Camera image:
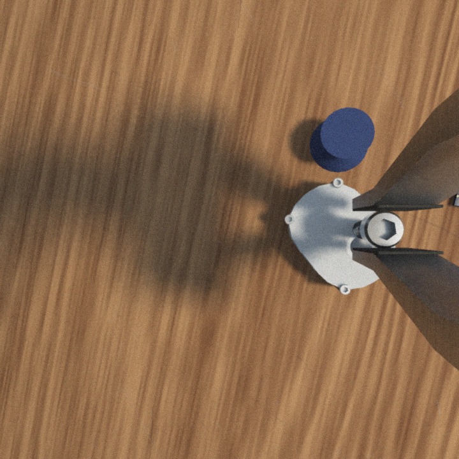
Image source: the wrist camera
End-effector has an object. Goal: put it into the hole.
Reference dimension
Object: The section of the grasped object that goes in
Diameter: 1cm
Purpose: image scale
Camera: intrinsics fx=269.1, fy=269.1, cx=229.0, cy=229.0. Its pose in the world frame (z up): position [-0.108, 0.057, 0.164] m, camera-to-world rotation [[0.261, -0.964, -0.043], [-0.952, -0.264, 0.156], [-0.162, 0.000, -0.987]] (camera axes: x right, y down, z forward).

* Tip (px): [362, 229]
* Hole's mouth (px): [361, 246]
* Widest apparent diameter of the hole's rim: 22 px
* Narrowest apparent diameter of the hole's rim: 20 px
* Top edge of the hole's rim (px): [362, 236]
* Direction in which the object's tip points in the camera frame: [0.16, 0.00, 0.99]
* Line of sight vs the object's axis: 17 degrees
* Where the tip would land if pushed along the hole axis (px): [362, 229]
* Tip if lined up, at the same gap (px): [361, 246]

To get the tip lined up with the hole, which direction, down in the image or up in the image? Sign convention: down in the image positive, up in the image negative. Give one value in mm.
8.9

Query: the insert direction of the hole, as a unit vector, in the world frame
[0.00, 0.00, -1.00]

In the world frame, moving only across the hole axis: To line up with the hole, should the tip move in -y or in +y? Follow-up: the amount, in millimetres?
2.1 mm -y

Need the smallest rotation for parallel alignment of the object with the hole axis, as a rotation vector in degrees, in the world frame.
[0, 0, 0]
